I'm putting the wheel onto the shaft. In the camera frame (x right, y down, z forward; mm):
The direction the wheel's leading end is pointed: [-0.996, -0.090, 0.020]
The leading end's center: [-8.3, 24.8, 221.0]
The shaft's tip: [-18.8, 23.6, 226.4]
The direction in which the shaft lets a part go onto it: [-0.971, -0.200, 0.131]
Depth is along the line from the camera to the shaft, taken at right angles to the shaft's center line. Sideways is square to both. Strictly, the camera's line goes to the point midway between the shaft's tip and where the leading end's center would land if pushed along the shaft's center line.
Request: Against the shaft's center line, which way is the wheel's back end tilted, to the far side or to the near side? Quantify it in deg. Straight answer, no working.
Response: Far side, 5.6 degrees
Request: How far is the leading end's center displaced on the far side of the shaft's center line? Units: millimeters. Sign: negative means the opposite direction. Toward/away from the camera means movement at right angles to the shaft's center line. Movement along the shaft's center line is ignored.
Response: -4.1
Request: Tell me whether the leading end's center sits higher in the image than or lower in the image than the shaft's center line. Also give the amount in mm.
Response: Higher, 0.4 mm
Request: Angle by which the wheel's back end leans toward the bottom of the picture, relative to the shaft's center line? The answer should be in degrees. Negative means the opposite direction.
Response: -7.2
